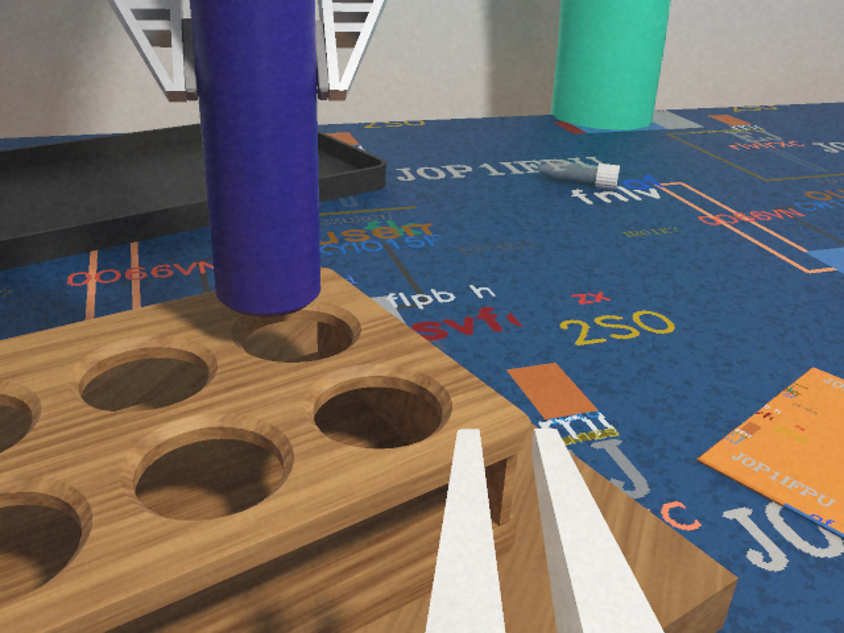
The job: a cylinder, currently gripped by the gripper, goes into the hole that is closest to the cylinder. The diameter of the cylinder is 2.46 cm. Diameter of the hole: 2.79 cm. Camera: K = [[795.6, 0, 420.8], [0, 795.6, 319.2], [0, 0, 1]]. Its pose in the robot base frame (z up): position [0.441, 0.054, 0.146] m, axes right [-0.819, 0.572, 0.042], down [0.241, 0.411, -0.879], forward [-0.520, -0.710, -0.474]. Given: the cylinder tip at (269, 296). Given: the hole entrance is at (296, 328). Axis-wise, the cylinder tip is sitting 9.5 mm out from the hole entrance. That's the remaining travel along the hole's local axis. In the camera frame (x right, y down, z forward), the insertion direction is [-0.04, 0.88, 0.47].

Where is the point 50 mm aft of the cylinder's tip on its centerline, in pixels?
(257, 84)
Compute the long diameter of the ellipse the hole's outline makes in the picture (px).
113 px
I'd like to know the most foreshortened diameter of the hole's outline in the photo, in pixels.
54 px
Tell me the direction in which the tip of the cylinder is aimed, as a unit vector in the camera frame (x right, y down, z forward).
[-0.04, 0.88, 0.47]
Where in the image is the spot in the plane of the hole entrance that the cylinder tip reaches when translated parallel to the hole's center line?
(271, 331)
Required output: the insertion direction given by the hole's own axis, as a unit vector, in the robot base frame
[0.00, 0.00, -1.00]
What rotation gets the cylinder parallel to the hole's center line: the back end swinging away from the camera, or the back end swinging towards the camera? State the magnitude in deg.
0°
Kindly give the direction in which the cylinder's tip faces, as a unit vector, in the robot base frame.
[0.00, 0.00, -1.00]
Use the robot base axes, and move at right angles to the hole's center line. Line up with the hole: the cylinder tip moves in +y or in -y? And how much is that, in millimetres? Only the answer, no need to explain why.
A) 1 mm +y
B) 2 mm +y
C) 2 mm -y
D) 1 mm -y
B
